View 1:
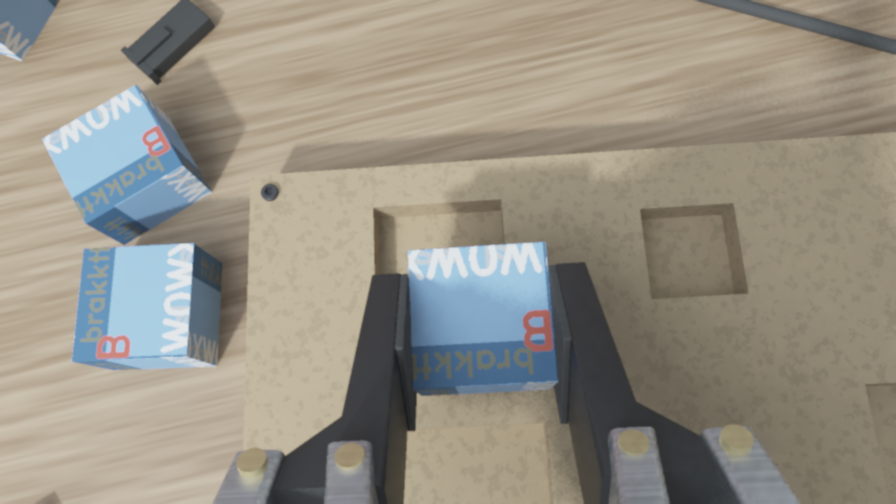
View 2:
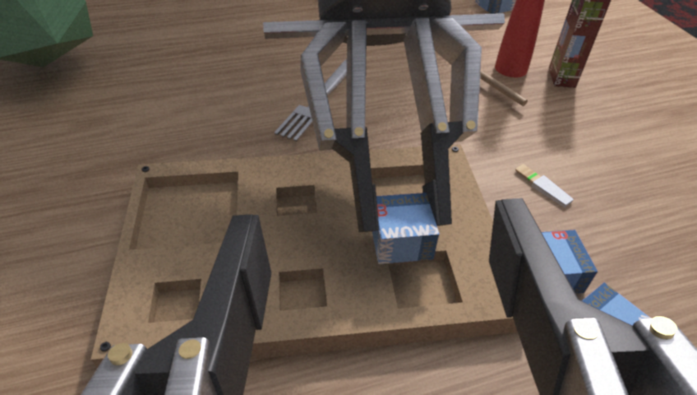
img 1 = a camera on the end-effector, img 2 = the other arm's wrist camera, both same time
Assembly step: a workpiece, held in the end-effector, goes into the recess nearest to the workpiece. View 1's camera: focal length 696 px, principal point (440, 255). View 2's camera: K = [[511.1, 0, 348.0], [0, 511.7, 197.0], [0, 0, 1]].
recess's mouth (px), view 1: (440, 265)
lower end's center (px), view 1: (481, 329)
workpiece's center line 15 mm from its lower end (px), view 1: (480, 318)
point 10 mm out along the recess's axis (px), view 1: (437, 255)
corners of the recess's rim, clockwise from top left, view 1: (373, 207), (501, 199), (511, 327), (375, 335)
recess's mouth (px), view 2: (423, 278)
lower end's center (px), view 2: (400, 240)
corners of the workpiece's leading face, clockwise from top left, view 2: (369, 221), (421, 217), (433, 259), (378, 264)
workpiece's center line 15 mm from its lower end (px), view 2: (403, 221)
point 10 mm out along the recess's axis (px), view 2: (425, 266)
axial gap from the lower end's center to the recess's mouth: 10 mm
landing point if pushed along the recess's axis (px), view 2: (399, 251)
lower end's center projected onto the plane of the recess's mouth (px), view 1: (481, 336)

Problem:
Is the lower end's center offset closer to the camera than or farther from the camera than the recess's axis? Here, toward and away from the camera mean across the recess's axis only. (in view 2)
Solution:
farther

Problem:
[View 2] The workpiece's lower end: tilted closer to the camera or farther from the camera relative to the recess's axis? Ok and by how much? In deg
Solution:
0 degrees
